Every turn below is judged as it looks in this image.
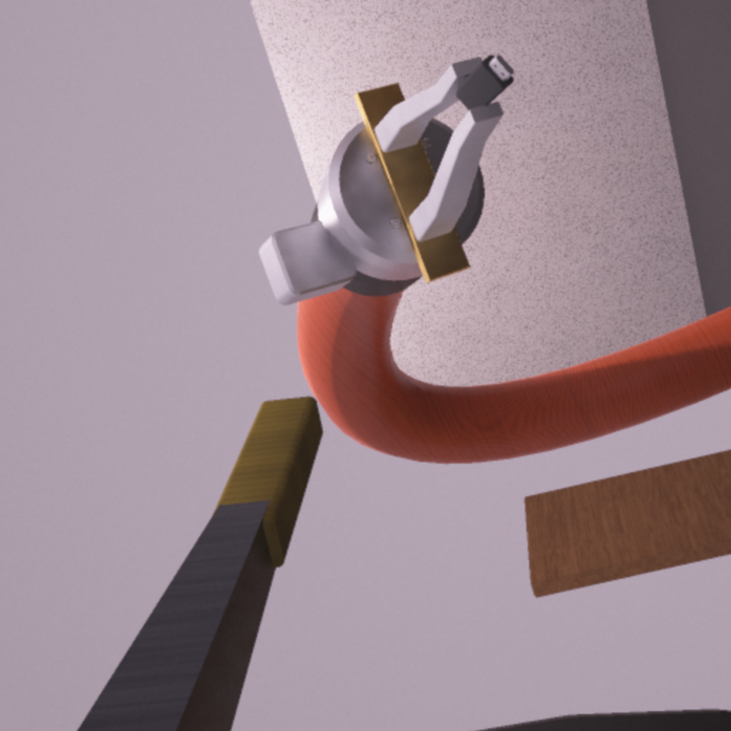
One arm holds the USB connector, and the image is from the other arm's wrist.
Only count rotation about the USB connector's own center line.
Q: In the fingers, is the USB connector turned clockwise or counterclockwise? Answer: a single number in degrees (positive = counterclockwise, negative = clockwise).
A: 24
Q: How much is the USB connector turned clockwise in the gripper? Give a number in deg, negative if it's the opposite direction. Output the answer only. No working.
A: -24
